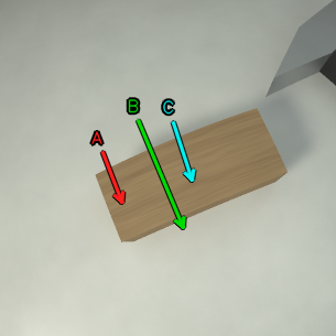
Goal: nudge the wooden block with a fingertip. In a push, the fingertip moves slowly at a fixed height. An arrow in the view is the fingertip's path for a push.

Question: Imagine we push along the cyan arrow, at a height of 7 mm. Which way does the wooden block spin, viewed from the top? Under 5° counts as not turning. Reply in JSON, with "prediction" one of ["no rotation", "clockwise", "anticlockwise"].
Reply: {"prediction": "no rotation"}

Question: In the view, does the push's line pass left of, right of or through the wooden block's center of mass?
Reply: Through it

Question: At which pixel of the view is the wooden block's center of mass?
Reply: (191, 176)

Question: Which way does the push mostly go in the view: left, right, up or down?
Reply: down
